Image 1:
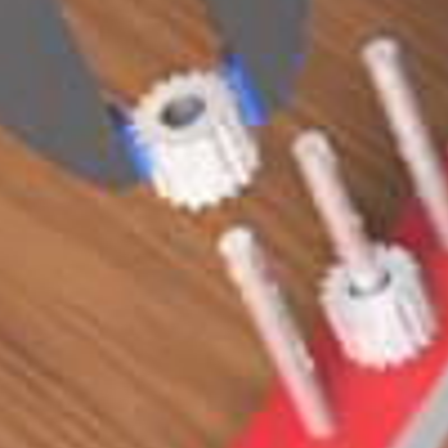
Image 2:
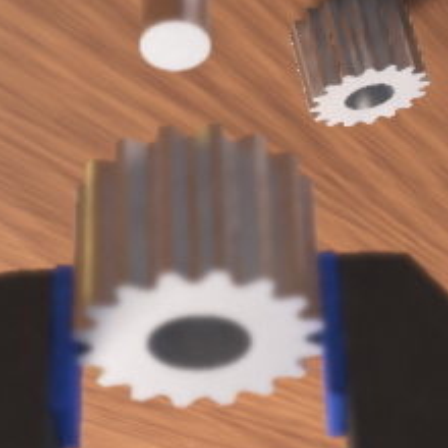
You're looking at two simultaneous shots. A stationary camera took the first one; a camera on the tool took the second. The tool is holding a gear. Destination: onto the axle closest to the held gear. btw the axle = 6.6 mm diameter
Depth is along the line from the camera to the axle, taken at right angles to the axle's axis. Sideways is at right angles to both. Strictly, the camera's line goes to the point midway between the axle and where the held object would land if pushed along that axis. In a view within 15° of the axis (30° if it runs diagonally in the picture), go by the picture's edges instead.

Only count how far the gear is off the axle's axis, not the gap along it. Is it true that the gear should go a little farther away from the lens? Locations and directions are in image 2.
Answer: Yes
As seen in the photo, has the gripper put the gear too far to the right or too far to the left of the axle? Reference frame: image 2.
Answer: It has put it too far to the right.
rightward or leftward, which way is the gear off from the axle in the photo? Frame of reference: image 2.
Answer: rightward
